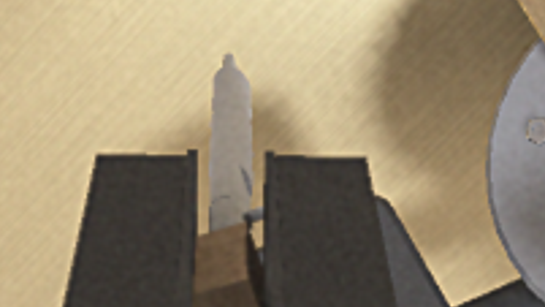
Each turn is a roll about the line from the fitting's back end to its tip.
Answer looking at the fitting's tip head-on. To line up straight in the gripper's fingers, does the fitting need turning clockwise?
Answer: No
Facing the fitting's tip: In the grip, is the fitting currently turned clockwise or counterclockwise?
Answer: Clockwise
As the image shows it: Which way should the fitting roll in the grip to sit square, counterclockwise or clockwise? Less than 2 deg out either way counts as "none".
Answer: Clockwise
